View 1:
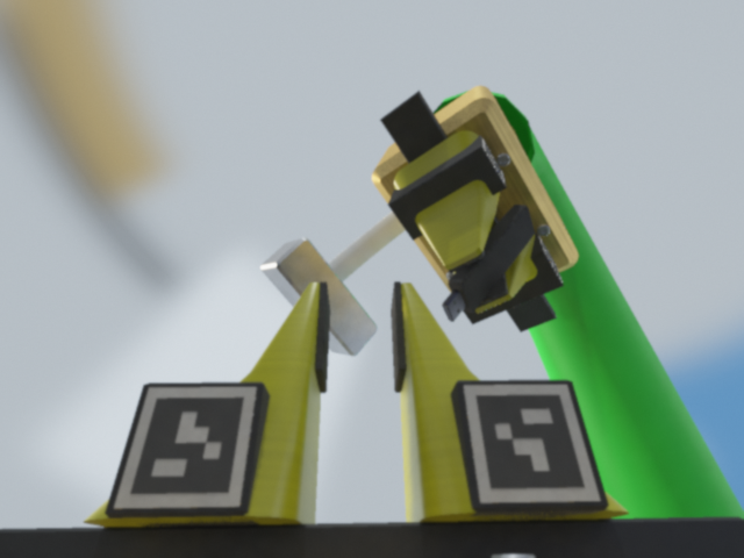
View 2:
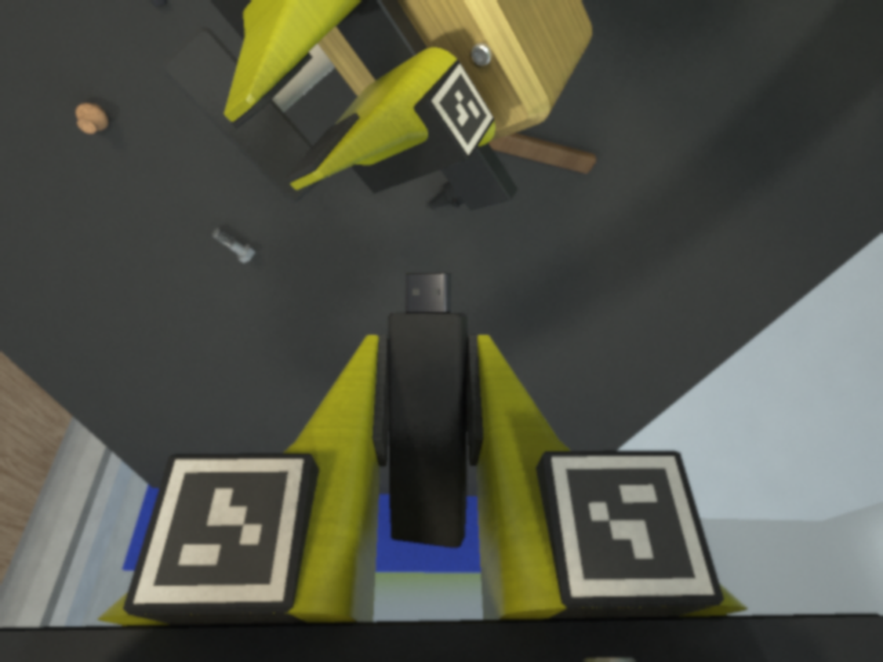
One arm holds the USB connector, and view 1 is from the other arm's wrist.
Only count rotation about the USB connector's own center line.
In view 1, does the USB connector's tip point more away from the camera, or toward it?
Toward
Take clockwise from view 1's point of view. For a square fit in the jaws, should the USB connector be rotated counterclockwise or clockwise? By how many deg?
17 deg counterclockwise
